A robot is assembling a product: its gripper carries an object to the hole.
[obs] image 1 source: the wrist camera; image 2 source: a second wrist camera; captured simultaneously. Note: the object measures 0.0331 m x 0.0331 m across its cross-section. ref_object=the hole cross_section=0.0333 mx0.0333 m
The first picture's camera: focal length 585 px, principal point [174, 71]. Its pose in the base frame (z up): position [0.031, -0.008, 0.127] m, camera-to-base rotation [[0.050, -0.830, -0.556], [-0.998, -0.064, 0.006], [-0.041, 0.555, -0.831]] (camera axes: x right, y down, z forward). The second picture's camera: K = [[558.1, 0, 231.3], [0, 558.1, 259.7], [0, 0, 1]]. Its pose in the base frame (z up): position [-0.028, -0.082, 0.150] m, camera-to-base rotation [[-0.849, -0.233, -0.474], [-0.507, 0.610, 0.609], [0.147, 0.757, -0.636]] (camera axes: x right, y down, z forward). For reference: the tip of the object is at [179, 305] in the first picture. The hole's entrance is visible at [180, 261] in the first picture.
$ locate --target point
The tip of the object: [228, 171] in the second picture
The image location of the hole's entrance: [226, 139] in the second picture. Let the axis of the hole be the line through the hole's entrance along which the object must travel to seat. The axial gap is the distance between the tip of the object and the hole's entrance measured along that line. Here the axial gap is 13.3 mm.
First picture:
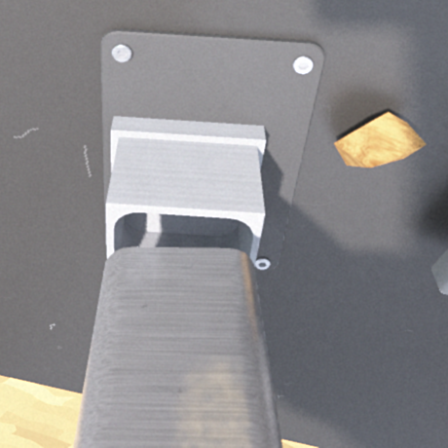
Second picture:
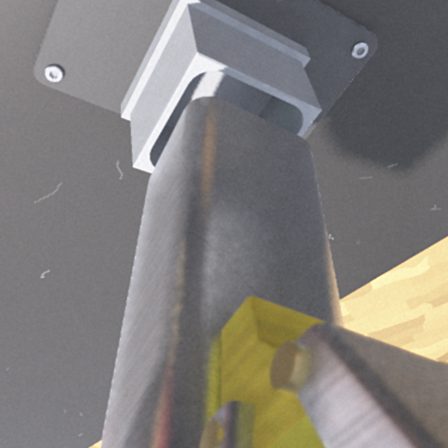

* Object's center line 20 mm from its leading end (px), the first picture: [178, 383]
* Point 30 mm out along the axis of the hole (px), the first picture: [176, 382]
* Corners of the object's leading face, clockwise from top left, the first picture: [103, 246], [256, 248], [248, 359], [109, 357]
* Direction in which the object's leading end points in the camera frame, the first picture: [0.01, -0.40, 0.92]
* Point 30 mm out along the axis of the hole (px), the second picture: [244, 221]
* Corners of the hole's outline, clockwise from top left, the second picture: [200, 62], [313, 113], [245, 200], [141, 165]
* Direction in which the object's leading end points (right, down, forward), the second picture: [0.00, -0.69, 0.72]
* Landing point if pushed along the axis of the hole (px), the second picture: [221, 138]
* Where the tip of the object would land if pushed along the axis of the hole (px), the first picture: [181, 257]
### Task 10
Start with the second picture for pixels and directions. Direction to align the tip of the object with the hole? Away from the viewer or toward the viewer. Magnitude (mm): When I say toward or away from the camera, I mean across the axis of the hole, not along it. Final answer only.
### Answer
Away, 0.9 mm
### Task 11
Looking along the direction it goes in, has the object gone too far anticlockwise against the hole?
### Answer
Yes
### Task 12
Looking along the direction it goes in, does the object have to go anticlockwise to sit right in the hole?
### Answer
No
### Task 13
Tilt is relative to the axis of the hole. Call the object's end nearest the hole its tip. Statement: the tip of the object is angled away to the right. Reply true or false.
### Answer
true
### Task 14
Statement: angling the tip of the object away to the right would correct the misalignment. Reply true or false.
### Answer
false
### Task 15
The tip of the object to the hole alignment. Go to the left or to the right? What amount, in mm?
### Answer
Right, 1.2 mm
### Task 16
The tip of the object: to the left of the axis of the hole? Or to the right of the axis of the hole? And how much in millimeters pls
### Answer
Left, 1.2 mm
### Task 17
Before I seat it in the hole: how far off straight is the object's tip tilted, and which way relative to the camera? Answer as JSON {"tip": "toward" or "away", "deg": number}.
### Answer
{"tip": "away", "deg": 8}
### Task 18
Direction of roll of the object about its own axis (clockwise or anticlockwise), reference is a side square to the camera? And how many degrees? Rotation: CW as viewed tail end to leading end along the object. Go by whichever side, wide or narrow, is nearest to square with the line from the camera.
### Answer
Clockwise, 27°
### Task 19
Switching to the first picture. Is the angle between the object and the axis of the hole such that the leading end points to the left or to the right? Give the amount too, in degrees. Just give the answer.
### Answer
Left, 1°
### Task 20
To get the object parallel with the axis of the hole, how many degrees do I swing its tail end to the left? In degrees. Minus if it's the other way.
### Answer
+1
